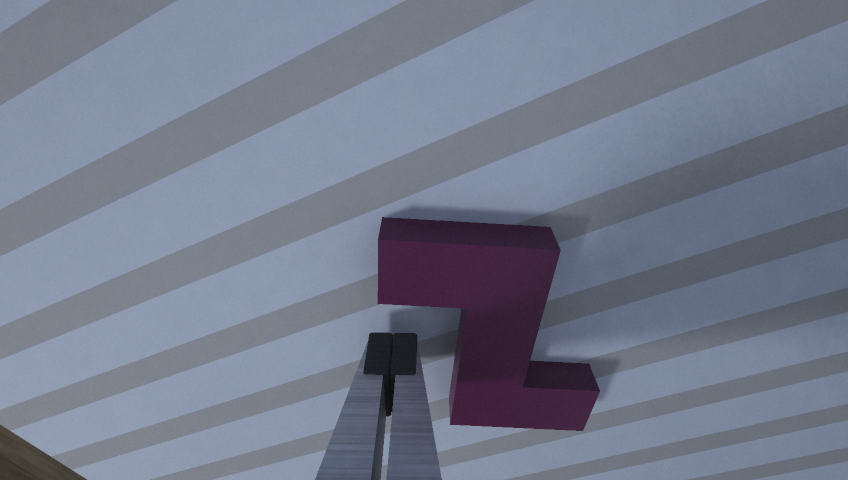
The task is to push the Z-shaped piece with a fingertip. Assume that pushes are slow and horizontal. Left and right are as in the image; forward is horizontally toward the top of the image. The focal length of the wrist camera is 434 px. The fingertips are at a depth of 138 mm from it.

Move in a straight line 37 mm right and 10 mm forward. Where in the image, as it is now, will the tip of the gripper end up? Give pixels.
(513, 332)

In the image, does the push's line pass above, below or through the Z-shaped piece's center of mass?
Through it

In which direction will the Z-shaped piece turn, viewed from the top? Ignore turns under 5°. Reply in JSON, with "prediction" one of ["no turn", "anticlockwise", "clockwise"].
{"prediction": "no turn"}

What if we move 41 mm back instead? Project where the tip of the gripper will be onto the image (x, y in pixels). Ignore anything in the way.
(398, 431)

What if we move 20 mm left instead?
(332, 353)
